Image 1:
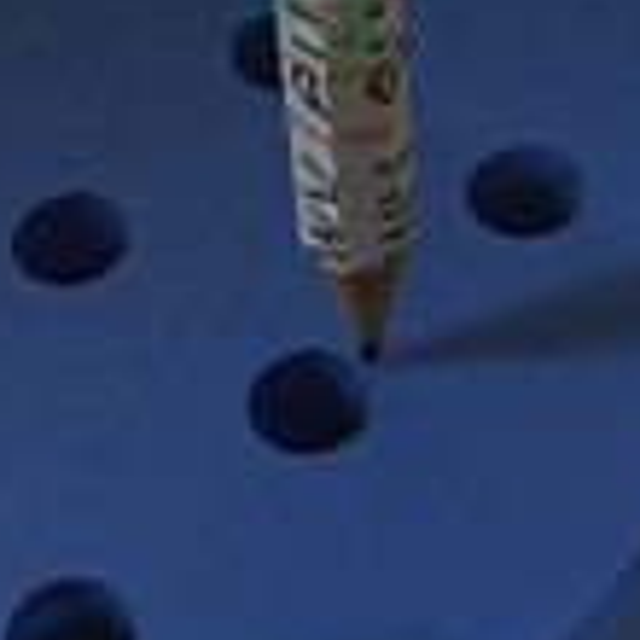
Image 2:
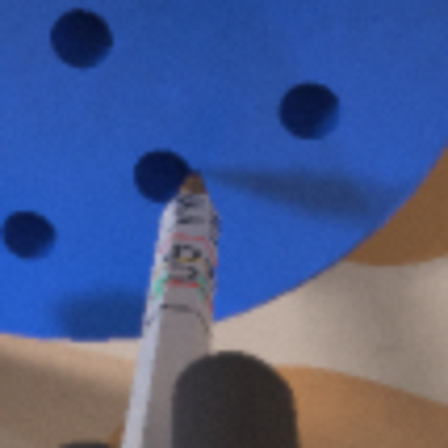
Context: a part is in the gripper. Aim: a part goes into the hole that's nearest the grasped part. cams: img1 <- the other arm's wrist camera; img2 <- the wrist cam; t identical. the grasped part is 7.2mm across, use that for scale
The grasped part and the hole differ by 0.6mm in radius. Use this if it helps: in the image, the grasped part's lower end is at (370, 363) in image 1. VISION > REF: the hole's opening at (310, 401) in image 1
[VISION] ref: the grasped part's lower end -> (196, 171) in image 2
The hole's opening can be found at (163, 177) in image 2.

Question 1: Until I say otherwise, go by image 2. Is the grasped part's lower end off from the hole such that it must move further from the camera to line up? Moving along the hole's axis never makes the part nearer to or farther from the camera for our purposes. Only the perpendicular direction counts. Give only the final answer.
yes
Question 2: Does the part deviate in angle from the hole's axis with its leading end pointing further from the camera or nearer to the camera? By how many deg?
further, 3°
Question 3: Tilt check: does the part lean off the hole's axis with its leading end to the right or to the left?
left
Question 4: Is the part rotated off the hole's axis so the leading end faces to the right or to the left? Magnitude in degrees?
left, 2°
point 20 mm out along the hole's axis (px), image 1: (276, 203)
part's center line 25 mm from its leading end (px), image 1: (346, 90)
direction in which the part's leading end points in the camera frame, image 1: [0.01, 0.66, 0.75]
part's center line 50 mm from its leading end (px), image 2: (169, 395)
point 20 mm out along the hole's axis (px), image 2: (143, 254)
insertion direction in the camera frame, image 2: [0.14, -0.41, 0.90]
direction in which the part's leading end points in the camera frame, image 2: [0.10, -0.38, 0.92]
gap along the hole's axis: 0.2 mm
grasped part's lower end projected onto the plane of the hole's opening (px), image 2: (196, 171)
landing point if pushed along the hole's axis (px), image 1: (370, 365)
